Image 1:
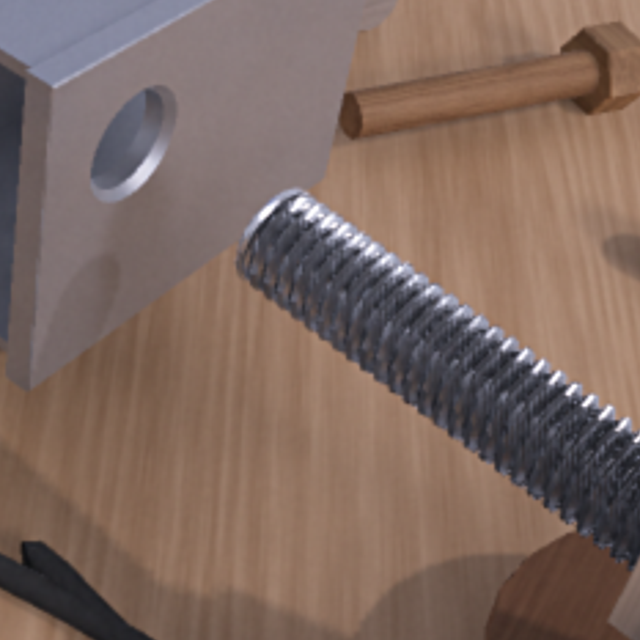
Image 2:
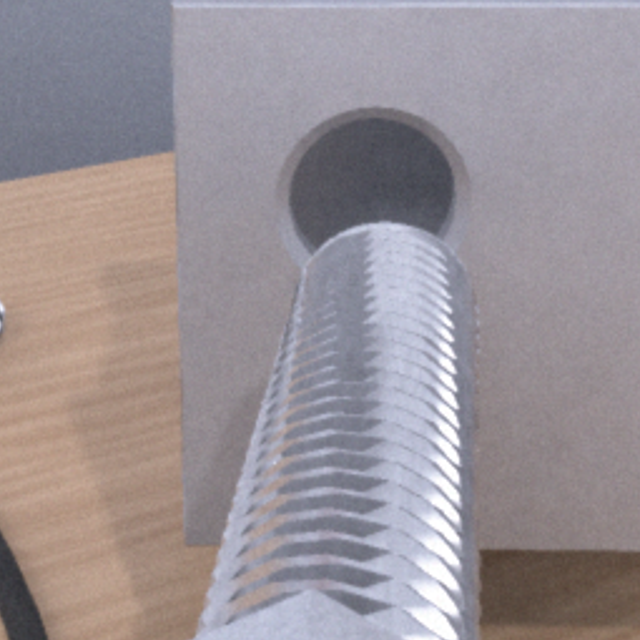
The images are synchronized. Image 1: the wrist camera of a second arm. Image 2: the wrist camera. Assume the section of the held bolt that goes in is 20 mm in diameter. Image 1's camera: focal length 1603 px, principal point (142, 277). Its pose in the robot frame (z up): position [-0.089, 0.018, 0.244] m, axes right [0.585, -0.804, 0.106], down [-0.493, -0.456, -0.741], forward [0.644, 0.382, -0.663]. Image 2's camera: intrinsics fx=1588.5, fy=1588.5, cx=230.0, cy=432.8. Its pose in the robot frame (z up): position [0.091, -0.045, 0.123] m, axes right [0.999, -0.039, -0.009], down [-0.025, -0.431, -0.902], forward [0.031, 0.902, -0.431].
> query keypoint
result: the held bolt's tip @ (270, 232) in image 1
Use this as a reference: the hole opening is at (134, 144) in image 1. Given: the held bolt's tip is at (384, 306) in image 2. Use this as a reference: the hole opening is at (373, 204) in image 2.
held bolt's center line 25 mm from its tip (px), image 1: (376, 310)
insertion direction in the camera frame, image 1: [-0.75, -0.49, 0.43]
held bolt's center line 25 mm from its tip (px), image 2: (371, 405)
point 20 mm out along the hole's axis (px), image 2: (380, 258)
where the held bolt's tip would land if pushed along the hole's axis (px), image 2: (372, 213)
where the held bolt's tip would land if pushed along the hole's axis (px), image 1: (134, 149)
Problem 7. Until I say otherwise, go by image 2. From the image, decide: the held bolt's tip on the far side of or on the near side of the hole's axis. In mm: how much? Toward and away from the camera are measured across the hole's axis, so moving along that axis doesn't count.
1 mm to the far side
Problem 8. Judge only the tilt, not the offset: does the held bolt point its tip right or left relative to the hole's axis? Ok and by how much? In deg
6° right
